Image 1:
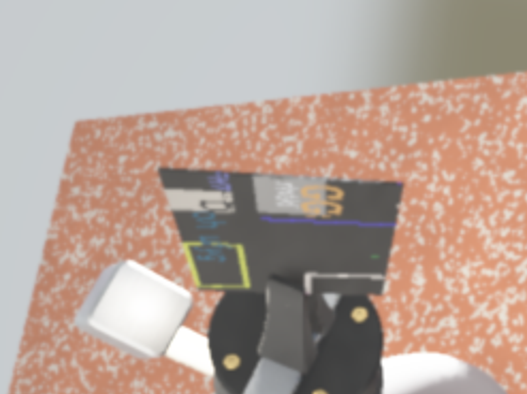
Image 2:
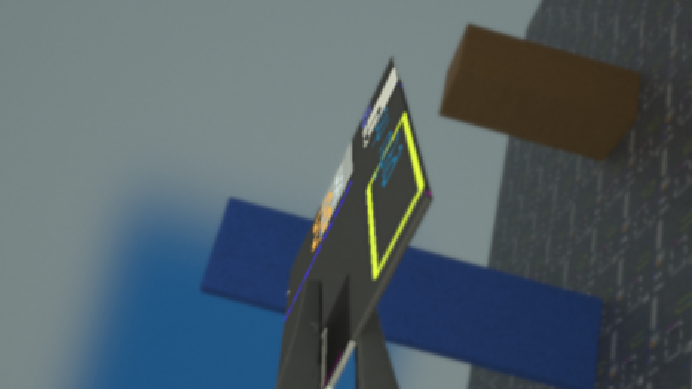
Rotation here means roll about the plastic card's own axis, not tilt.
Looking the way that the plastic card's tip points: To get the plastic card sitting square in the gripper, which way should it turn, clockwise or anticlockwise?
Anticlockwise
